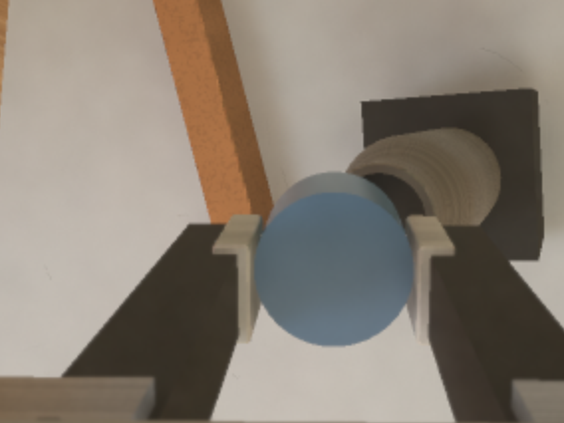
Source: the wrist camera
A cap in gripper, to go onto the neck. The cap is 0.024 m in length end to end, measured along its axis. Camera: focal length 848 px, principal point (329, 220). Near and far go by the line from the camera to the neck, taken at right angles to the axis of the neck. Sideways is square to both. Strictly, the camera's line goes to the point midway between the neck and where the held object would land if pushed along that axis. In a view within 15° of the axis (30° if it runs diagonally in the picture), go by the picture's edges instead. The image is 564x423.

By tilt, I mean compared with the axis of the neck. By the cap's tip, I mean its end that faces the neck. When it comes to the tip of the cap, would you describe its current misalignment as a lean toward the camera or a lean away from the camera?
Away
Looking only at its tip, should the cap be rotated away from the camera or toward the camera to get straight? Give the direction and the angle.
Toward the camera, 11.4°
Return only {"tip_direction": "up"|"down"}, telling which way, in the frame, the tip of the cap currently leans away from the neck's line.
{"tip_direction": "up"}
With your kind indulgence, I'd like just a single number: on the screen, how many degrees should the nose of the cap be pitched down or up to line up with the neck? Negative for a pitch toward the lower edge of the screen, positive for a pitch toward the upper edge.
-11.2°
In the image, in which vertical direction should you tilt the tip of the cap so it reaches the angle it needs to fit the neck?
Down
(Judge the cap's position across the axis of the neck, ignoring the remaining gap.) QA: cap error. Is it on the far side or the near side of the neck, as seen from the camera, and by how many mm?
Far side, 8 mm
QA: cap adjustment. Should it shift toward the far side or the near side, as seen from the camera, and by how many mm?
Near side, 8 mm
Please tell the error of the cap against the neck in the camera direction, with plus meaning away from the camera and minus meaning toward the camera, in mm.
+8 mm
